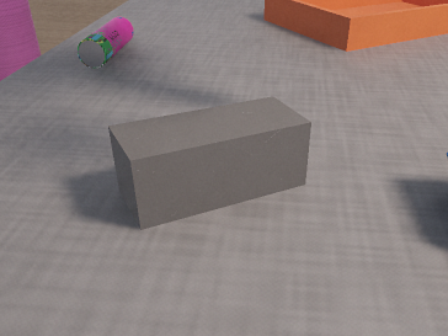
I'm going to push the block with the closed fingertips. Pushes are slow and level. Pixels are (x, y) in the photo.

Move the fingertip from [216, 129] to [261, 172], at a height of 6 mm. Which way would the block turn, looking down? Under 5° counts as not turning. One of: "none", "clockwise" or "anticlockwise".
clockwise
